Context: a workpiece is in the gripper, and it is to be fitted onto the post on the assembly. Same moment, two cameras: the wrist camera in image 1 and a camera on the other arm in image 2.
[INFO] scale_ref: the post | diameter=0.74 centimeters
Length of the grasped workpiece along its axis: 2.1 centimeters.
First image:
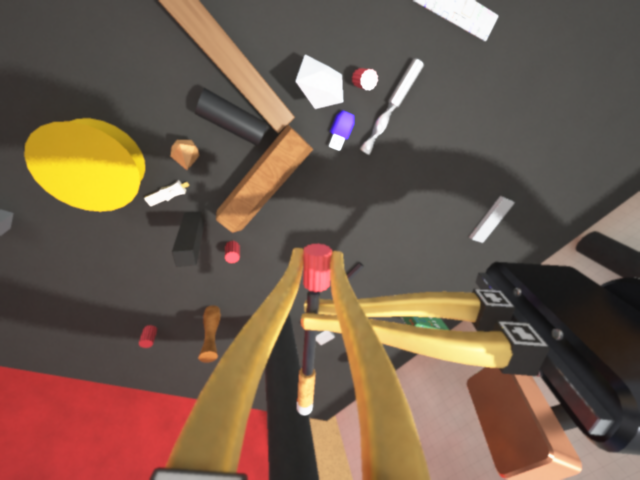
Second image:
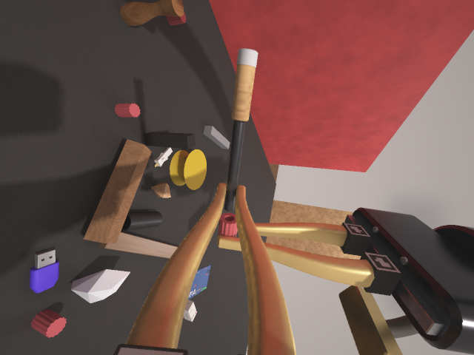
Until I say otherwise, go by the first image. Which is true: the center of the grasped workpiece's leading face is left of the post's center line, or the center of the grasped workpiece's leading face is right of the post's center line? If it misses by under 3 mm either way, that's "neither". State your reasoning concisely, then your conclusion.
Leading end at (316, 283), post at (313, 292)
Gap along the axis ≈ 6.6 mm
Pushed straight on, it lands at (315, 293)
Its miss has a component of 1.9 px right
Scale that way ≈ 1.77 px/mm
Offset = 1.9 / 1.77 = 1.1 mm
Answer: neither

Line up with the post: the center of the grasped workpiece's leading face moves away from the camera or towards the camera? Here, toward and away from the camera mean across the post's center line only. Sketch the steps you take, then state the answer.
The first image: leading end at (316, 283), post at (313, 292)
The second image: leading end at (229, 218), post at (228, 209)
Let g be the gap along the axis, d the offset away from the first image's camera, and s the offset to the right in the first image
s ≈ 1.1 mm
In the first image it looks 4.7 mm out along the axis: 0.81 g + 0.59 d = 4.7
In the second image it looks 1.1 mm across the axis (right is positive): -1.0 d - 0.06 s = 1.1
Solving: g = 6.7 mm, d = -1.2 mm
Answer: Away

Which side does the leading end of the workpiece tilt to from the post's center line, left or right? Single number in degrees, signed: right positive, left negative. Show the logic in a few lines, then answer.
Leading end at (316, 283)
20 mm back along its center line: (317, 251)
If it were straight, that would be at (319, 251)
The difference has a component of 1.6 px left
At about 1.92 px/mm, that's 1.6 / 1.92 = 0.8 mm
Its back end leans asin(0.8 / 20) = 2° that way, so its leading end points right
Answer: 2
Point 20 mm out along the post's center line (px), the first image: (316, 261)
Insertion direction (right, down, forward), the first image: [-0.08, 0.90, 0.43]
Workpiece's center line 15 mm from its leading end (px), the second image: (227, 233)
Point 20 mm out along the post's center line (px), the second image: (226, 231)
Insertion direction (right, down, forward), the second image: [0.12, -0.92, -0.37]
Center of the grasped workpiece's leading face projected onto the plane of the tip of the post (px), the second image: (230, 210)
